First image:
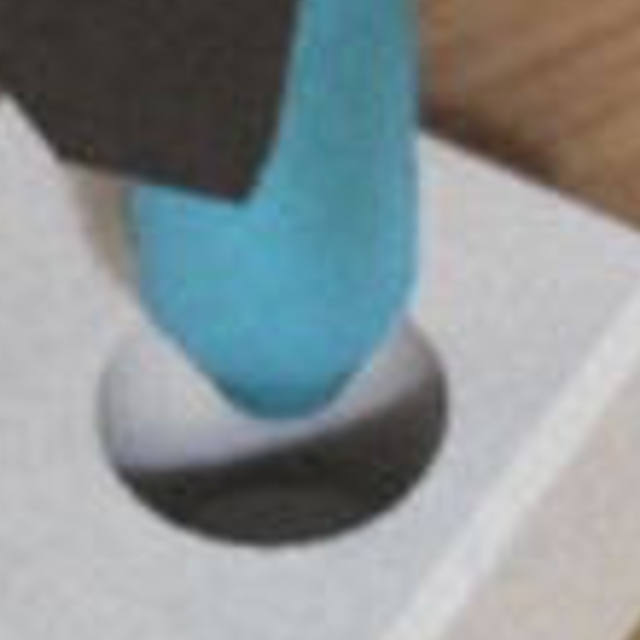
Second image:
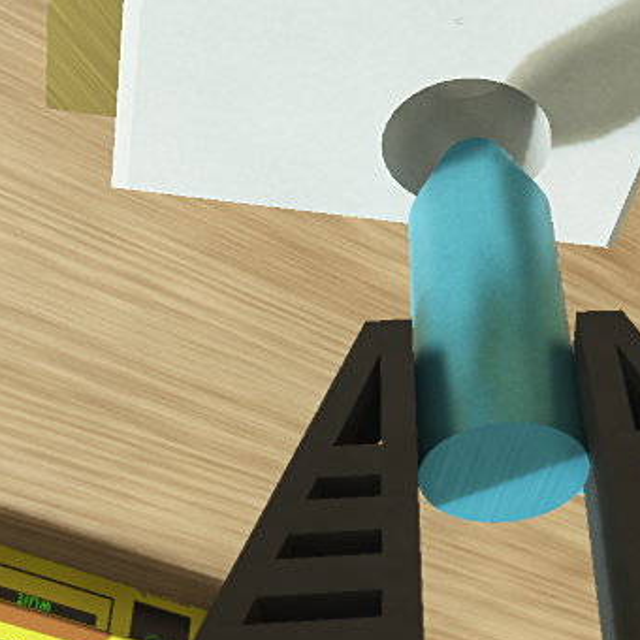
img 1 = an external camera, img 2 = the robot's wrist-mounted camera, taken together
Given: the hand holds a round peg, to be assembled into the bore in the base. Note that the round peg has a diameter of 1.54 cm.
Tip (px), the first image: (280, 368)
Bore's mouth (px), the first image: (272, 405)
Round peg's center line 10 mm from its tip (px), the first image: (274, 251)
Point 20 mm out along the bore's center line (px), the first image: (259, 170)
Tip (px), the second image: (474, 162)
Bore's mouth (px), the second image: (466, 145)
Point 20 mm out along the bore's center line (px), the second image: (478, 273)
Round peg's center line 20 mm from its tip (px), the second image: (487, 293)
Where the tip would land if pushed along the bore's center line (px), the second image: (473, 147)
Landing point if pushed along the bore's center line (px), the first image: (282, 396)
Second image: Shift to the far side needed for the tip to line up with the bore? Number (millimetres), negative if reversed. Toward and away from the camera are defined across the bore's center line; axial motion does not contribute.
-0.4
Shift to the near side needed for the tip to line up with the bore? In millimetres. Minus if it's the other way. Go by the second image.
0.4
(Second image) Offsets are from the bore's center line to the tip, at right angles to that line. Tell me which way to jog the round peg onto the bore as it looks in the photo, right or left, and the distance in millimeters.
Left, 0.7 millimeters
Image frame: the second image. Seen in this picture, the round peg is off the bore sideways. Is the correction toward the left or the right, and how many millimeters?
Toward the left, 0.7 mm
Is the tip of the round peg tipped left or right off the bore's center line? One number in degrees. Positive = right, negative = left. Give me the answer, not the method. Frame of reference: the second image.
0
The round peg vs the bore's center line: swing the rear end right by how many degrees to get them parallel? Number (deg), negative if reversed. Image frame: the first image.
0
